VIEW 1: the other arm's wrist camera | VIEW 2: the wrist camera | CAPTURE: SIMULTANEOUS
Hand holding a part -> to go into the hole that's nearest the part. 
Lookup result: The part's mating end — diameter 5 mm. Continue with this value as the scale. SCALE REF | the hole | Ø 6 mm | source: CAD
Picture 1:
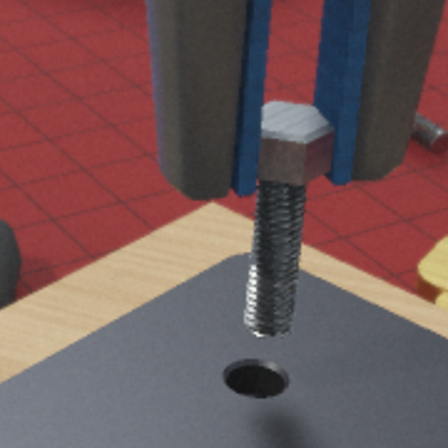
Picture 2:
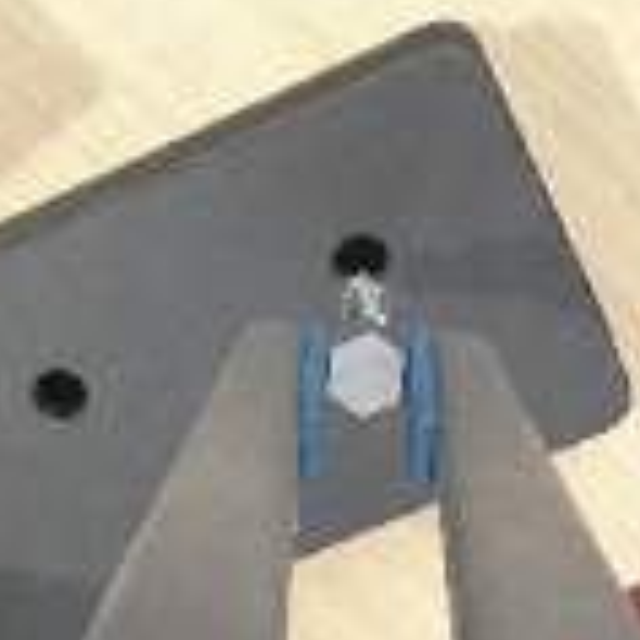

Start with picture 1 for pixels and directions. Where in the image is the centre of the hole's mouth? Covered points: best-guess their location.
[256, 378]
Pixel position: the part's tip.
[268, 326]
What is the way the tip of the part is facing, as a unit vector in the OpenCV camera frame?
[-0.04, 0.91, 0.41]
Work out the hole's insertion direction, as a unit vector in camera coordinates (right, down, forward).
[-0.03, 0.91, 0.41]
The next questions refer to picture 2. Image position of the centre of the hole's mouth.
[361, 262]
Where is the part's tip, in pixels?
[363, 294]
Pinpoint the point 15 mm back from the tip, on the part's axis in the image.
[365, 345]
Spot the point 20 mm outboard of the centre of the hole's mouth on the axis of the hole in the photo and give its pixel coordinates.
[361, 327]
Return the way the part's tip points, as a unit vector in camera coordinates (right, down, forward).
[0.03, -0.33, 0.94]
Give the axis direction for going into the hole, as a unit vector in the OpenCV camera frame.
[0.03, -0.33, 0.94]
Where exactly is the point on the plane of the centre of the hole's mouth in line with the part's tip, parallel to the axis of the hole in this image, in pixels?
[363, 273]
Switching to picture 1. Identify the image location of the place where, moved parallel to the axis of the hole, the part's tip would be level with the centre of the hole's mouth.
[263, 384]
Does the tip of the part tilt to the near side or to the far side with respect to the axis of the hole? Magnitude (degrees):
0 degrees
